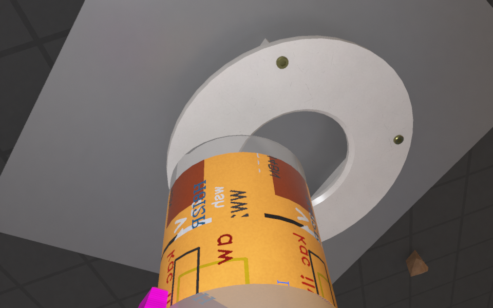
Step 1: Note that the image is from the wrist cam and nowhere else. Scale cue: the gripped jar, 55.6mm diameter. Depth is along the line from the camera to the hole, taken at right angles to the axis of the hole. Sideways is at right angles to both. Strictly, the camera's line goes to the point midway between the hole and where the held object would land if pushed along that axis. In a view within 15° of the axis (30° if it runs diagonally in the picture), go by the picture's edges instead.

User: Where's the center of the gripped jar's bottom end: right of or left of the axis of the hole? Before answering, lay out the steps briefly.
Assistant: Leading end at [238, 183], hole at [295, 166]
Gap along the axis ≈ 18.2 mm
Pushed straight in, it lands at [229, 159]
Its miss has a component of 56.8 px left
Scale that way ≈ 2.12 px/mm
Offset = 56.8 / 2.12 = 26.8 mm
Answer: left

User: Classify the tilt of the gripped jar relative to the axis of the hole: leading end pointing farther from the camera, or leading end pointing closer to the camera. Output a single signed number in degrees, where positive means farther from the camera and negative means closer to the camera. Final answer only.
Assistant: -4

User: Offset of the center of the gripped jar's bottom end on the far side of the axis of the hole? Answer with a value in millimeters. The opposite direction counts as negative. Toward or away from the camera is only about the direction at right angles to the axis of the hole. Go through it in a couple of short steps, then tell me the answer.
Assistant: Leading end at [238, 183], hole at [295, 166]
Gap along the axis ≈ 18.2 mm
Pushed straight in, it lands at [229, 159]
Its miss has a component of 33.6 px closer to the camera
Scale that way ≈ 1.67 px/mm
Offset = 33.6 / 1.67 = 20.1 mm
Answer: -20.1

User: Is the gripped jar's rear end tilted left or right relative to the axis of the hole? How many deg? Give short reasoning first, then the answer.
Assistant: Leading end at [238, 183]
50 mm back along its center line: [245, 294]
If it were straight, that would be at [271, 279]
The difference has a component of 31.4 px left
At about 3.11 px/mm, that's 31.4 / 3.11 = 10.1 mm
Its rear end leans asin(10.1 / 50) = 12° that way, so its leading end points right
Answer: 12° left

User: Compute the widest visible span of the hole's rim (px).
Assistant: 119

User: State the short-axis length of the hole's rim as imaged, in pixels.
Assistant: 90

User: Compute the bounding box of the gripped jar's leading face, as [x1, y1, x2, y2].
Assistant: [176, 135, 298, 222]

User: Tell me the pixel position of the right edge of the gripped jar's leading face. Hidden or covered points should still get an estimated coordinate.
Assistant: [297, 165]

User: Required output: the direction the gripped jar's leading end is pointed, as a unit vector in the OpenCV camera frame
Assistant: [-0.06, -0.67, 0.74]

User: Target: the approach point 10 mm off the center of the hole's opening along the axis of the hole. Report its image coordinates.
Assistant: [302, 178]

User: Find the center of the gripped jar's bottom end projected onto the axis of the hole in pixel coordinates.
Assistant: [308, 189]
